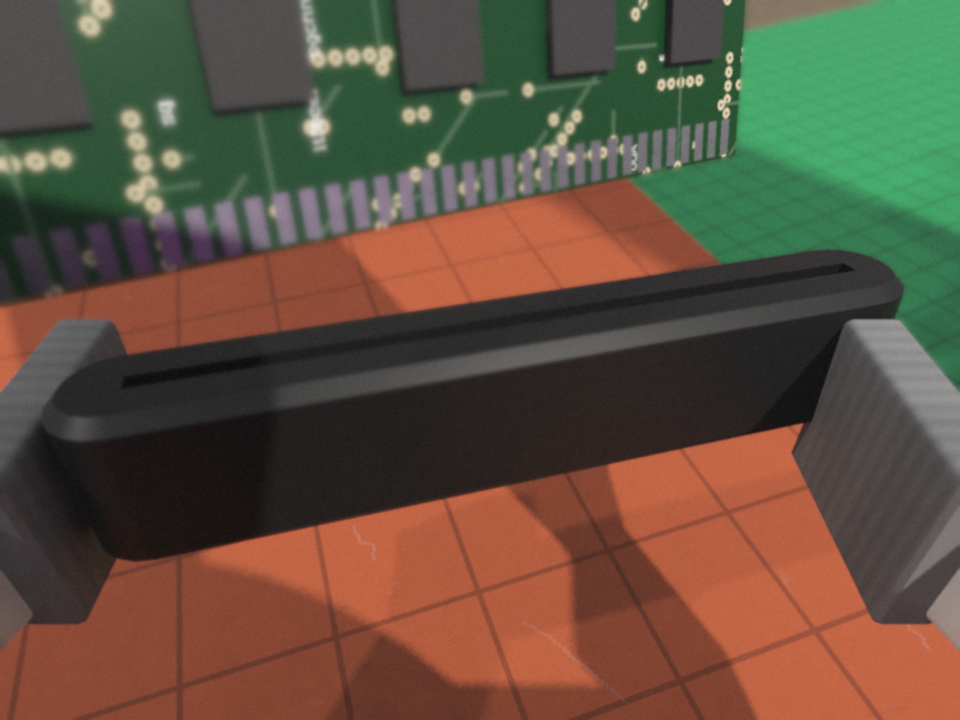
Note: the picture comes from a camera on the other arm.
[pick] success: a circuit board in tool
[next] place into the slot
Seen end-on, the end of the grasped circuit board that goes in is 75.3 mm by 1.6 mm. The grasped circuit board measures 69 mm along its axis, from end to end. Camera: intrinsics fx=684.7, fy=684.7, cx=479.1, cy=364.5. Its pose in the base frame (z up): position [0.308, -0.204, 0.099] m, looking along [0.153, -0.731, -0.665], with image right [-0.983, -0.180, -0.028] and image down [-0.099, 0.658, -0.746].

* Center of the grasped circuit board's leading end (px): [429, 217]
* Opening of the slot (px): [527, 318]
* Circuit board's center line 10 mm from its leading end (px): [416, 88]
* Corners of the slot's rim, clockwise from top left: [138, 374], [834, 264], [846, 272], [135, 386]
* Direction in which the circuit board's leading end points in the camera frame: [0.08, 0.91, 0.40]
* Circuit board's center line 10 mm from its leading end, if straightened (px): [421, 90]
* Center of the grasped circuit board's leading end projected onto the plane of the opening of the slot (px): [439, 349]
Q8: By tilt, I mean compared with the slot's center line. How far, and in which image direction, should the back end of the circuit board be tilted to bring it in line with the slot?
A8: 3° to the right
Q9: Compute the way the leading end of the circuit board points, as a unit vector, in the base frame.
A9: [-0.10, 0.29, -0.95]
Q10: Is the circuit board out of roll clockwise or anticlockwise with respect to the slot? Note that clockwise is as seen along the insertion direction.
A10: Anticlockwise
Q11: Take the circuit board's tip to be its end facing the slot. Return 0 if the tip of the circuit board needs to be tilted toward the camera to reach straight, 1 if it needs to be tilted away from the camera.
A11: 1
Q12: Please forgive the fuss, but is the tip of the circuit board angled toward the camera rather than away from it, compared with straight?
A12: Yes
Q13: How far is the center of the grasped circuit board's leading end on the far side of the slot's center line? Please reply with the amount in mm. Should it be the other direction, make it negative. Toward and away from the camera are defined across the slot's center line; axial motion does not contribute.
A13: -5
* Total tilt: 10 degrees
